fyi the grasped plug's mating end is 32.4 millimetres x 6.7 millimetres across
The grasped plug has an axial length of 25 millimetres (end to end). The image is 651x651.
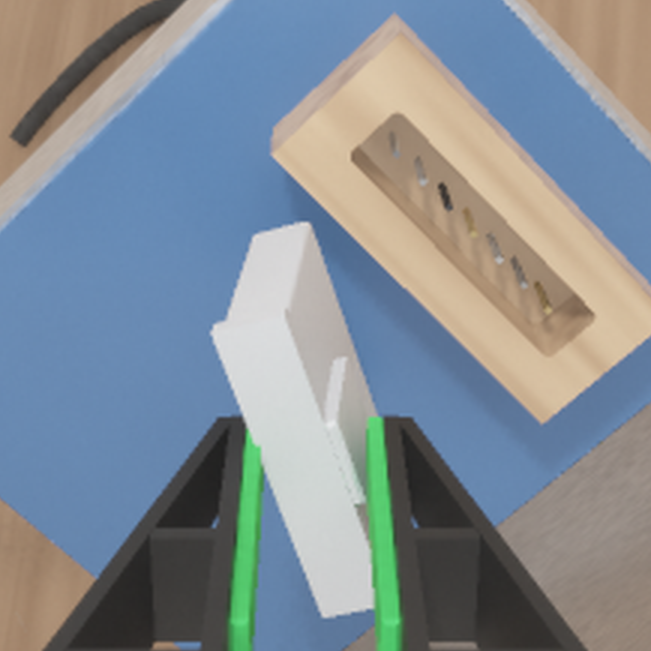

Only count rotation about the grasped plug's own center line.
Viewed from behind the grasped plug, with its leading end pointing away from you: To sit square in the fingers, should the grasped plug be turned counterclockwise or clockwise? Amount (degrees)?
clockwise, 18°
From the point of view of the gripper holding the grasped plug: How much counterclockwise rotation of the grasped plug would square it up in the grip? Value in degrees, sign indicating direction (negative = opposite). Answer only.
-18
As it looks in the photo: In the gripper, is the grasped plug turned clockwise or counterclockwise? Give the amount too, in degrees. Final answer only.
counterclockwise, 18°
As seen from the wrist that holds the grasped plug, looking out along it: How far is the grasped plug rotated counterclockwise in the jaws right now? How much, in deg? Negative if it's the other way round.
18
